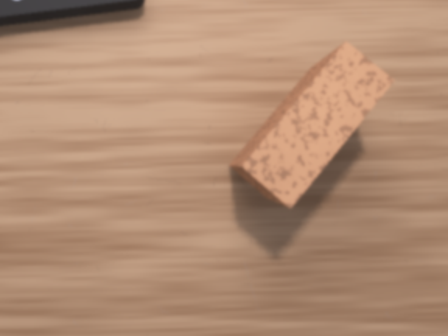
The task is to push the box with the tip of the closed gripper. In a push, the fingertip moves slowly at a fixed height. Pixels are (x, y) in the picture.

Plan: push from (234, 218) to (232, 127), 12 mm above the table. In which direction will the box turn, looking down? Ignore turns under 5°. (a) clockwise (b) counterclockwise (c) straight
a
